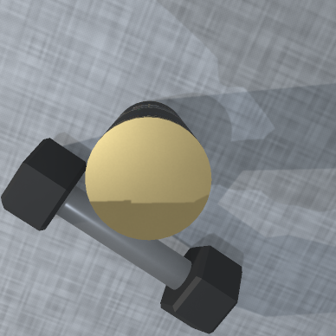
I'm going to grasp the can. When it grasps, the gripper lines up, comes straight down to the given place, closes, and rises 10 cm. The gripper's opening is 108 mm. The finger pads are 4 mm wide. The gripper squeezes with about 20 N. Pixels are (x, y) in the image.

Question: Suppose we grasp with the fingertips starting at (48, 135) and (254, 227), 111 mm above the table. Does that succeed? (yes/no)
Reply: yes
